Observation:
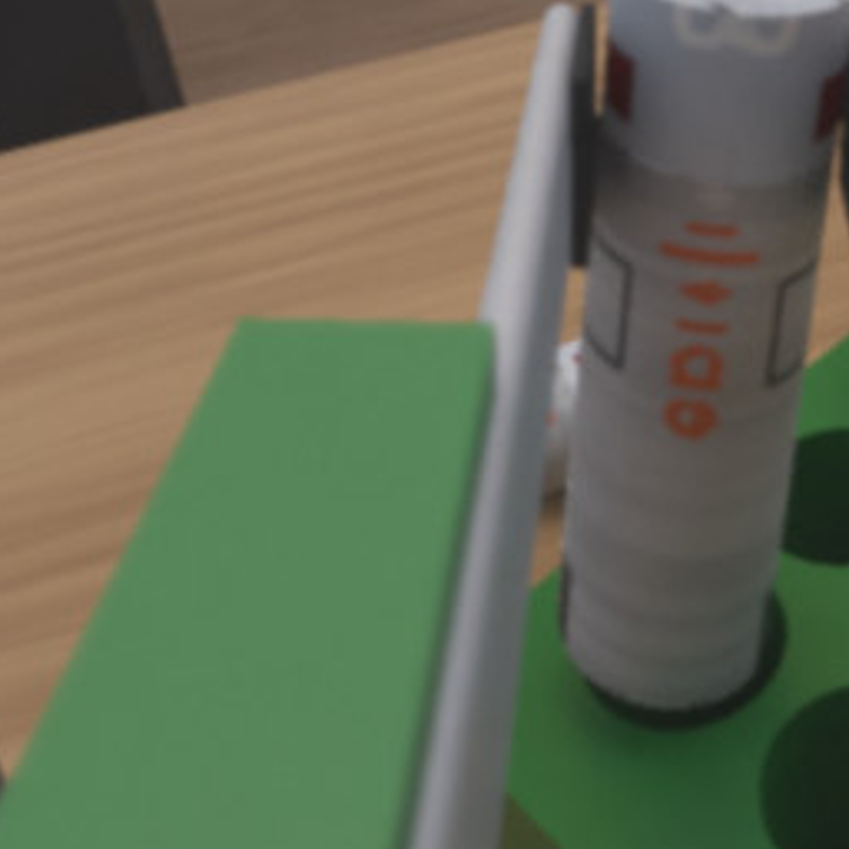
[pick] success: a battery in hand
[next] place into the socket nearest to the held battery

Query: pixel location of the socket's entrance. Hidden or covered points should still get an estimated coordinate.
[683, 637]
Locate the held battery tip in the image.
[661, 619]
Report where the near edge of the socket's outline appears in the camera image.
[703, 726]
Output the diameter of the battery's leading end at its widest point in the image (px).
212 px
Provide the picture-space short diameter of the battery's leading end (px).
168 px
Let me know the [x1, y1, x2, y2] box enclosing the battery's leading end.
[556, 539, 766, 711]
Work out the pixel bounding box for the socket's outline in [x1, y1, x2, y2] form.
[580, 556, 787, 731]
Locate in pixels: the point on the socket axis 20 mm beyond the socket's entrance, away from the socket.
[648, 476]
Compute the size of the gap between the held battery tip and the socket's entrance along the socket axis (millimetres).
5.3 mm
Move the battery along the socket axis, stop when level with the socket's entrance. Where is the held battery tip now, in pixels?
[670, 661]
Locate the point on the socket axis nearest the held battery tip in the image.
[674, 596]
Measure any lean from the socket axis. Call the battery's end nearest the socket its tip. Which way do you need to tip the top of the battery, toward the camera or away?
away
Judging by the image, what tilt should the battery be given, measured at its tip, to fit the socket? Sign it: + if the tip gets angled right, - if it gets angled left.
15°
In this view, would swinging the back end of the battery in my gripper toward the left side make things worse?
No
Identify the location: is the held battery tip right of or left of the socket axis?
left
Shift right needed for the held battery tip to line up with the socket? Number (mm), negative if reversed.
+1.8
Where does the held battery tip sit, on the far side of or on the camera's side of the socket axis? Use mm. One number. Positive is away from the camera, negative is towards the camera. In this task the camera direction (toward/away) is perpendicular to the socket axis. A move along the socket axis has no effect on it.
-2.4
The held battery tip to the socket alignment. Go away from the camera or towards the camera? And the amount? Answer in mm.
away, 2.4 mm
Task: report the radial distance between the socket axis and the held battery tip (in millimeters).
3.0 mm
